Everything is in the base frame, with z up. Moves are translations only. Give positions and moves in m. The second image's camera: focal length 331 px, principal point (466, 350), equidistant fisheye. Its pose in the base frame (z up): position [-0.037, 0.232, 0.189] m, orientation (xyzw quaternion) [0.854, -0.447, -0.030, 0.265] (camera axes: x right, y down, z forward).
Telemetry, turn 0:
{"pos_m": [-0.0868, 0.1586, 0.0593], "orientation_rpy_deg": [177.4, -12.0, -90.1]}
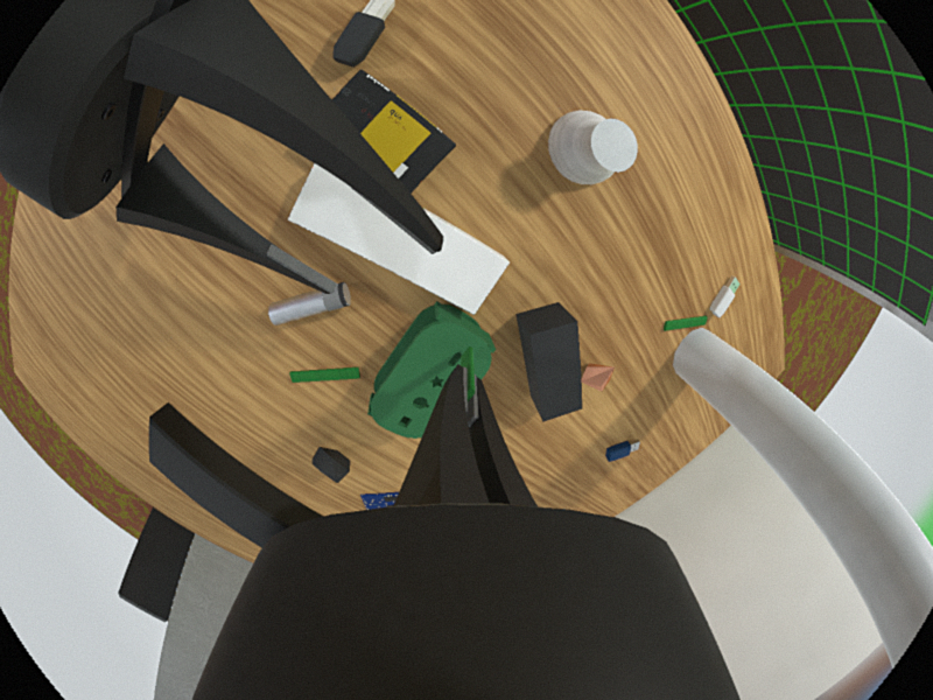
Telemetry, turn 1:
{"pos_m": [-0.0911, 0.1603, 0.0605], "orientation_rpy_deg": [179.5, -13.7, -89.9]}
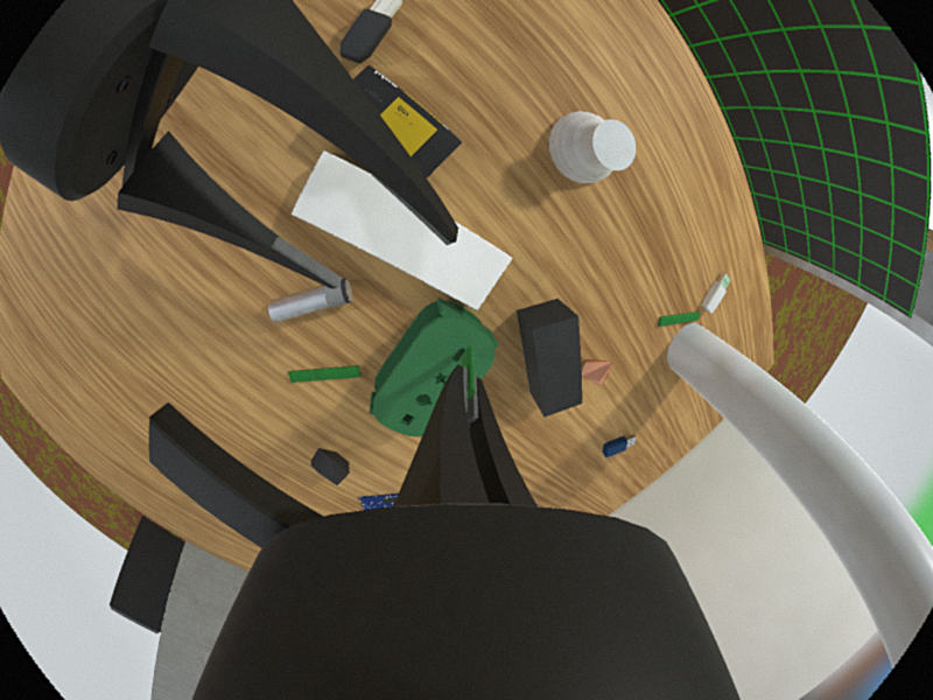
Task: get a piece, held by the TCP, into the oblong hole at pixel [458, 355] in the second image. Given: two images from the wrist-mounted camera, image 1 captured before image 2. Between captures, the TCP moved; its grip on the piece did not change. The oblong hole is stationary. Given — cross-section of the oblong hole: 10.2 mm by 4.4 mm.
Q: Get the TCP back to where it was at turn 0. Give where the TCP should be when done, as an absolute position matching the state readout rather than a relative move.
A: [-0.0868, 0.1586, 0.0593]
